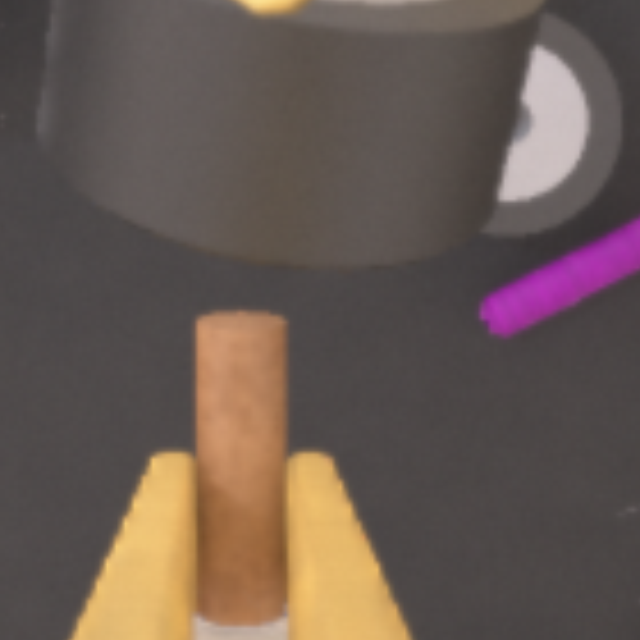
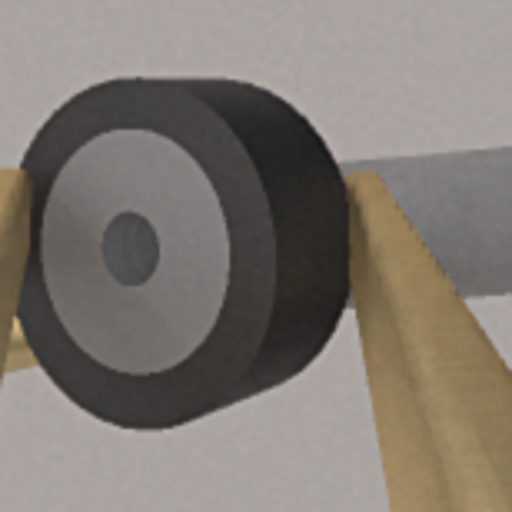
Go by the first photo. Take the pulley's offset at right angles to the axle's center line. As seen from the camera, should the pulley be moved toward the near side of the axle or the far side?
far

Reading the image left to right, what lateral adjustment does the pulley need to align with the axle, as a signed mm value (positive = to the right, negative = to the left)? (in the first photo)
-2.3 mm

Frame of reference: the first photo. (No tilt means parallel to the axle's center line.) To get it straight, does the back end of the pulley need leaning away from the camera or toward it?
Away from the camera

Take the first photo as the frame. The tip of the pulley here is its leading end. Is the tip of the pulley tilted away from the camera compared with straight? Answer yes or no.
yes

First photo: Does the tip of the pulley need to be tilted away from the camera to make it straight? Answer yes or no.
no

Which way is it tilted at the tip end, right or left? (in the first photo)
left
